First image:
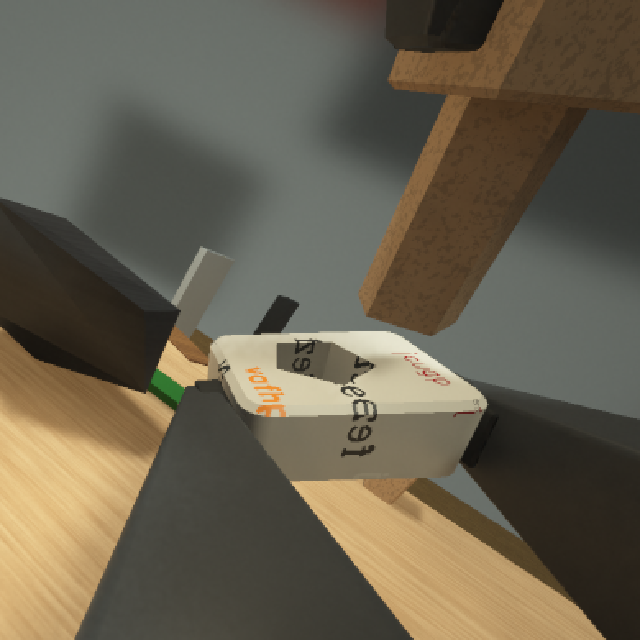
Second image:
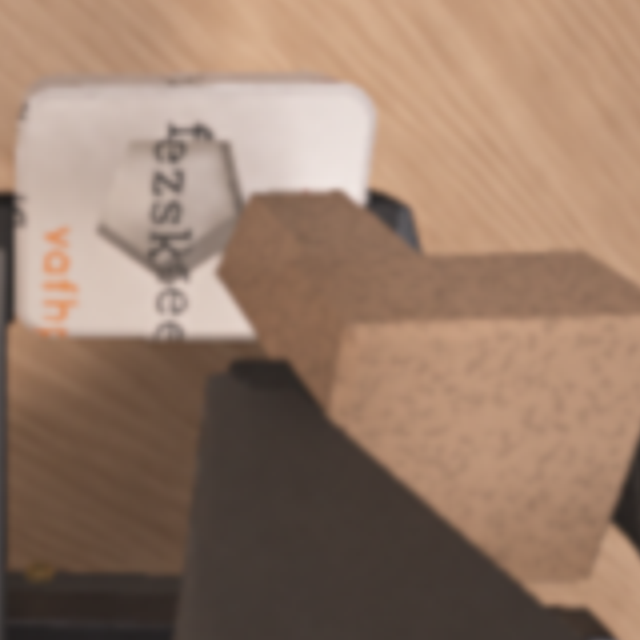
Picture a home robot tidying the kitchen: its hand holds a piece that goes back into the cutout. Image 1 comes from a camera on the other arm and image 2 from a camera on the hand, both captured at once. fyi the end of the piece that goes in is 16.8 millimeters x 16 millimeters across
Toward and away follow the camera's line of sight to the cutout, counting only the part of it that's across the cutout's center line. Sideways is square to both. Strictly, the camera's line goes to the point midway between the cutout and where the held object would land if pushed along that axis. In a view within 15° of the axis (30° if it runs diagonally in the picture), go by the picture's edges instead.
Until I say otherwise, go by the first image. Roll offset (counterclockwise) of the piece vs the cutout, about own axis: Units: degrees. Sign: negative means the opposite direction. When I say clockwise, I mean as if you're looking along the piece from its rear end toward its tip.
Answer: 0

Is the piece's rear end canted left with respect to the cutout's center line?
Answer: No

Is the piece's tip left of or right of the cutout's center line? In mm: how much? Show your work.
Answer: Tip at (402, 312), cutout at (320, 359)
Gap along the axis ≈ 10.7 mm
Pushed straight in, it lands at (385, 364)
Its miss has a component of 64.1 px right
Scale that way ≈ 5.65 px/mm
Offset = 64.1 / 5.65 = 11.3 mm
So: 11.3 mm right

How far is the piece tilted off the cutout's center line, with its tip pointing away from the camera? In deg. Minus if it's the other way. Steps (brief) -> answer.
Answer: If it were straight, the piece would be seen about 72° from end-on
It's seen about 70° from end-on
Its rear end leans 72 - 70 = 2° closer to the camera, so its tip points farther from the camera
So: 2

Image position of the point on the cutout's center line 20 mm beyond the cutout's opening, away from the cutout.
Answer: (345, 259)

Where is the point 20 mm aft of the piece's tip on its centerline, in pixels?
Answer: (464, 196)

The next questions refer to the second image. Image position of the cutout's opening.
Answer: (174, 207)

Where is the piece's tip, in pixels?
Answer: (287, 249)

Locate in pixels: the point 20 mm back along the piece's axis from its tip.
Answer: (351, 321)

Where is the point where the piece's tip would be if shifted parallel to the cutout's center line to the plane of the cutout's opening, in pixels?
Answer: (268, 227)
